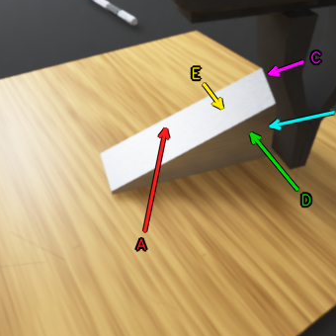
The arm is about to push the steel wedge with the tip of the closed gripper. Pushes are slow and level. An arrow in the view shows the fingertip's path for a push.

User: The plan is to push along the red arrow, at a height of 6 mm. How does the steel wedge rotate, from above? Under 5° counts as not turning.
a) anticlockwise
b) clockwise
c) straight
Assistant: b

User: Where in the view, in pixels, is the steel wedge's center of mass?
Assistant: [225, 128]

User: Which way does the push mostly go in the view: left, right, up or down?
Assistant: up

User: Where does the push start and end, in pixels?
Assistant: From [144, 230] to [165, 129]
